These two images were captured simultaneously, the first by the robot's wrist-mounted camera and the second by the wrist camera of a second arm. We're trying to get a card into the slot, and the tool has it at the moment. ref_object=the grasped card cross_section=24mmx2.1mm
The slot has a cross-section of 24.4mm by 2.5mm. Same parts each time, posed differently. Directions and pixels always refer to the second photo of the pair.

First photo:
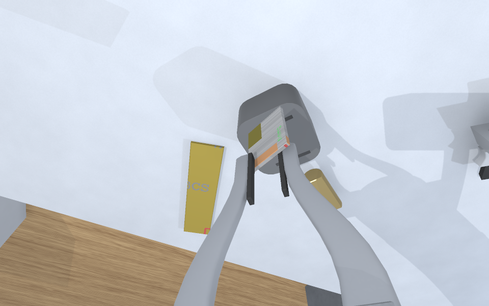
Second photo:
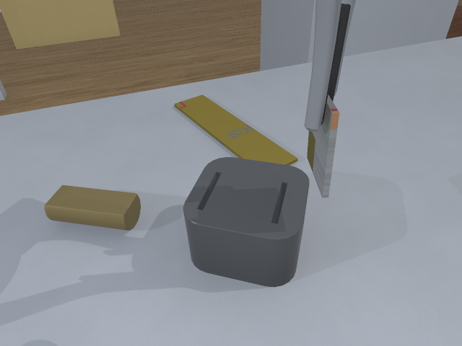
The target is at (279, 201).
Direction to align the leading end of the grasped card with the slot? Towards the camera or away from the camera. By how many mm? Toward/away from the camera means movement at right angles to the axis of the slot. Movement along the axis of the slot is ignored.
0.1 mm away
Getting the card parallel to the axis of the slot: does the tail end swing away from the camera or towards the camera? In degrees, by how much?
0°
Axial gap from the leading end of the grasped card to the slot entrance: 14.8 mm

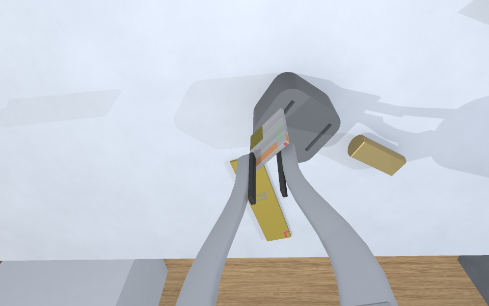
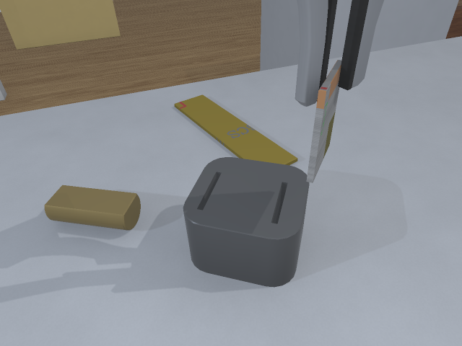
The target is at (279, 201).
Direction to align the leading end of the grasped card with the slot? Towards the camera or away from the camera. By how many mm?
1.1 mm away
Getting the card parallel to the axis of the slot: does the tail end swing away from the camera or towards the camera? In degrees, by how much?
0°
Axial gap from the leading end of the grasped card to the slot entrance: 21.7 mm

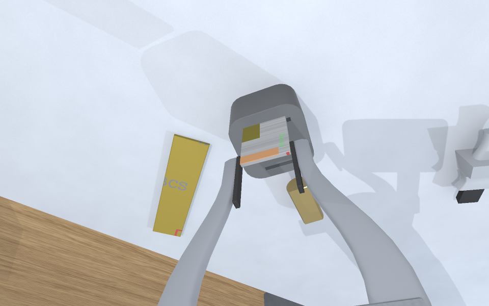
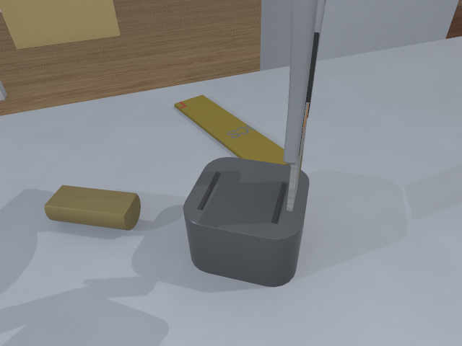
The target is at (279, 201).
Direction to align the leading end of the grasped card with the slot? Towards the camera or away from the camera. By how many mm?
1.6 mm towards
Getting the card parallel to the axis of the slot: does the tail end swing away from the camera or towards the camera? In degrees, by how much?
2° towards
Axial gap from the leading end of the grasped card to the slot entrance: 4.7 mm

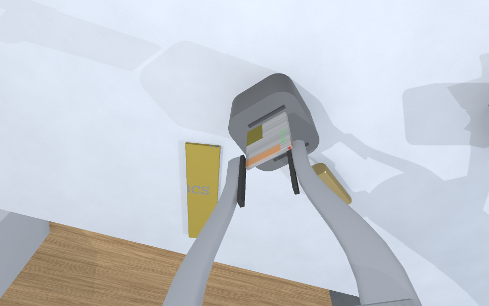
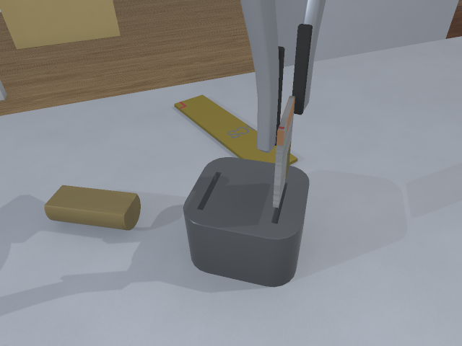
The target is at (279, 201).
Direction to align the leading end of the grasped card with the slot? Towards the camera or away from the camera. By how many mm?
0.0 mm
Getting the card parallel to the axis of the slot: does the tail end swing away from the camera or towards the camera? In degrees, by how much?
0°
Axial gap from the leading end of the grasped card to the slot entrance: 7.8 mm
